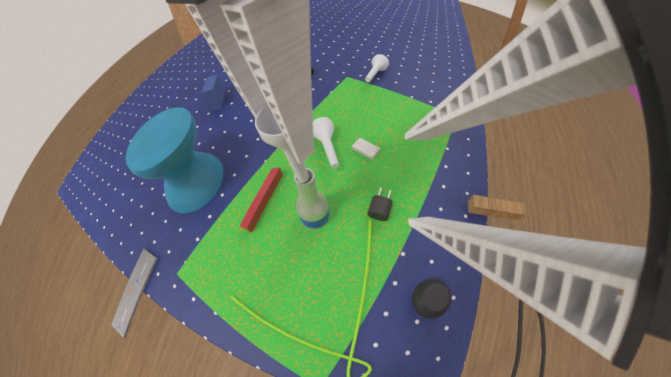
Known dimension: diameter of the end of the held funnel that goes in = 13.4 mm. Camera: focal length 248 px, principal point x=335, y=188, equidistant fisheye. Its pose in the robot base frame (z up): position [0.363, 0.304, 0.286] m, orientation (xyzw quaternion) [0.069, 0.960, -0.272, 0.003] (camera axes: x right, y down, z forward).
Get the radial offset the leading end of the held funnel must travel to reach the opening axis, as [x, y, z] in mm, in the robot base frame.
[-0.7, -5.4, 0.0]
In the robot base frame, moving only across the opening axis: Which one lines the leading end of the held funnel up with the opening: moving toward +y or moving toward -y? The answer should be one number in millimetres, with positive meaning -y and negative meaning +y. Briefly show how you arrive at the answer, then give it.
Move to the right ≈ 1.6 mm, along [-0.99, -0.15, 0.00]
Move away from the viewer ≈ 5.2 mm, along [0.15, -0.99, 0.00]
y: 1.6 × -0.15 + 5.2 × -0.99 = -5.4 mm
Answer: 5.4
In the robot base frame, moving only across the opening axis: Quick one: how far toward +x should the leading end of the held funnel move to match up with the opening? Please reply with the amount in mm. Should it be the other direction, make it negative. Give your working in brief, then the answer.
Move to the right ≈ 1.6 mm, along [-0.99, -0.15, 0.00]
Move away from the viewer ≈ 5.2 mm, along [0.15, -0.99, 0.00]
x: 1.6 × -0.99 + 5.2 × 0.15 = -0.8 mm
Answer: -0.8
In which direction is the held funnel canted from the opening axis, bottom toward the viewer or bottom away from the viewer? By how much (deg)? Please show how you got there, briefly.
If it were straight, the held funnel would be seen about 35° from end-on
It's seen about 34° from end-on
Its back end leans 35 - 34 = 1° toward the viewer, so its bottom points away from the viewer
Answer: away, 1 degree
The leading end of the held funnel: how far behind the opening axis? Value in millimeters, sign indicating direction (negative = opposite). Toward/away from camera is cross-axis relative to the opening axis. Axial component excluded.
-5.2
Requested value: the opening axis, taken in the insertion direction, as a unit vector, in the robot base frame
[0.00, 0.00, -1.00]
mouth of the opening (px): x=304, y=176
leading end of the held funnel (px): x=302, y=177
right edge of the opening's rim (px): x=312, y=173
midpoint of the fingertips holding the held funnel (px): x=289, y=143
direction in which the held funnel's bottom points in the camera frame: [0.09, 0.48, 0.87]
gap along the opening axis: 5.3 mm
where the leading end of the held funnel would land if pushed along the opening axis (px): x=303, y=180
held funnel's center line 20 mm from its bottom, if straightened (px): x=299, y=165
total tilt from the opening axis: 4 degrees
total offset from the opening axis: 5.5 mm
